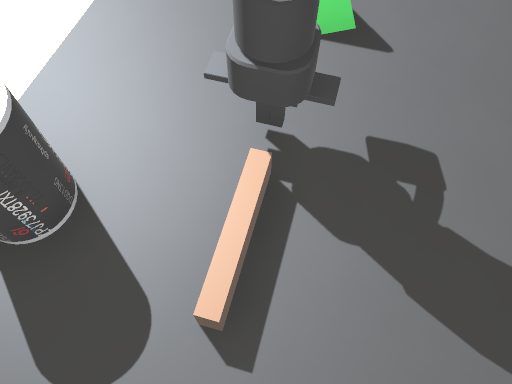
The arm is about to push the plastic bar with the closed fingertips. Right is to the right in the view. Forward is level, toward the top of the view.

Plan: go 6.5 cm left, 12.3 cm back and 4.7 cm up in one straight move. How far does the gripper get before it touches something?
About 4.2 cm
